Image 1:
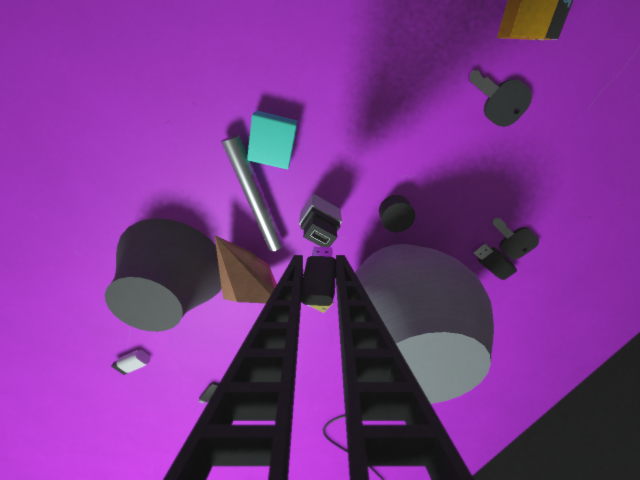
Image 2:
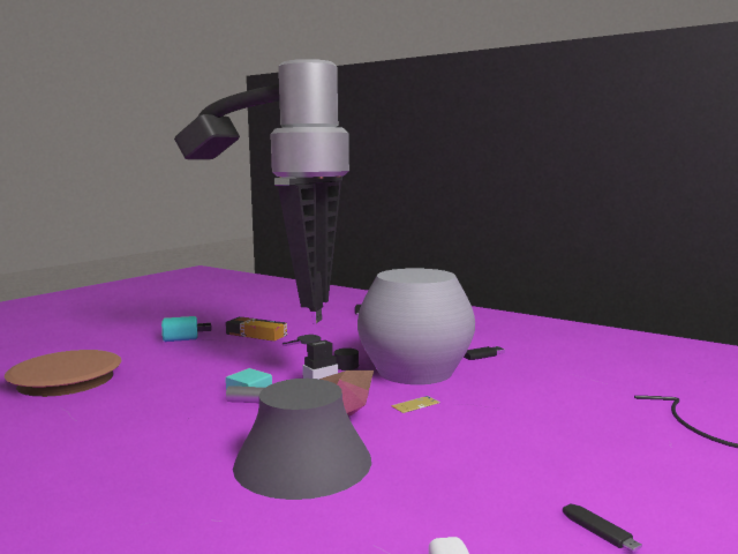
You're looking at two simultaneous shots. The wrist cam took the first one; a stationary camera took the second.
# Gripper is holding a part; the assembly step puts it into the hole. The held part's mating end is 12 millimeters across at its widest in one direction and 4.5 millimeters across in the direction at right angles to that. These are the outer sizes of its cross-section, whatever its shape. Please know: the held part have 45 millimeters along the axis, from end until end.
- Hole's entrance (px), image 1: [320, 237]
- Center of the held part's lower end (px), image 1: [323, 249]
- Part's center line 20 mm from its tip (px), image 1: [320, 269]
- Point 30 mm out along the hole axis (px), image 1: [320, 263]
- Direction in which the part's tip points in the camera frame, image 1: [0.08, -0.52, 0.85]
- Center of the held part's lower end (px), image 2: [317, 321]
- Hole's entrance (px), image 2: [319, 343]
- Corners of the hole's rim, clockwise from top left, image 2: [312, 343], [324, 341], [326, 342], [315, 345]
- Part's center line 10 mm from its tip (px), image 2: [316, 311]
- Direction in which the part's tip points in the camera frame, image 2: [0.04, 0.97, 0.26]
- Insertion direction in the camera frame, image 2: [0.01, 0.98, 0.19]
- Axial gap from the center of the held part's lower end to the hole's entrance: 19.7 mm
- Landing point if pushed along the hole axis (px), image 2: [317, 342]
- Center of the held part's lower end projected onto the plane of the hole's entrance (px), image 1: [322, 233]

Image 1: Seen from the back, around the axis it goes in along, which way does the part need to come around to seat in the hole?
Clockwise

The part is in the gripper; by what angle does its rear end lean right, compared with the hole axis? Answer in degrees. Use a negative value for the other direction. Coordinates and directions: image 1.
-4

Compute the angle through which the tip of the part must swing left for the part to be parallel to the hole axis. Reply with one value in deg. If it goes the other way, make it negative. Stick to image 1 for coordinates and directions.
4

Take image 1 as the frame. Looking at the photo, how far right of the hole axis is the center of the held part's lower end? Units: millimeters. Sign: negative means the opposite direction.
1.8

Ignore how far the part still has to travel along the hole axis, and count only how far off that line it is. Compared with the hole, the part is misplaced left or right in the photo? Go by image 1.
Right

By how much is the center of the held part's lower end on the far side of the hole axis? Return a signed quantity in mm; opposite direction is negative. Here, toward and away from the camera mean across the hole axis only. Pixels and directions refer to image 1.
-3.0

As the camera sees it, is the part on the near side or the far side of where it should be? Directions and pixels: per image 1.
the near side
